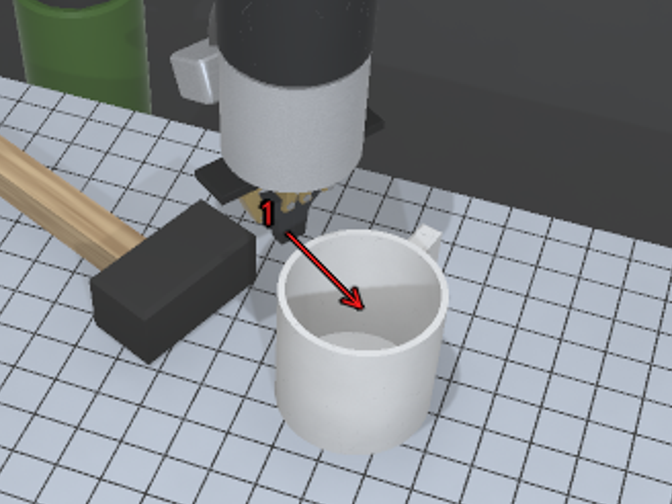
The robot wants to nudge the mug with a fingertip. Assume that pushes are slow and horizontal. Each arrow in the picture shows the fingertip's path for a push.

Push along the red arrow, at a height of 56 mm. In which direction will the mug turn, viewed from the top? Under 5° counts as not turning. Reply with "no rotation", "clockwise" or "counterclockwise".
no rotation
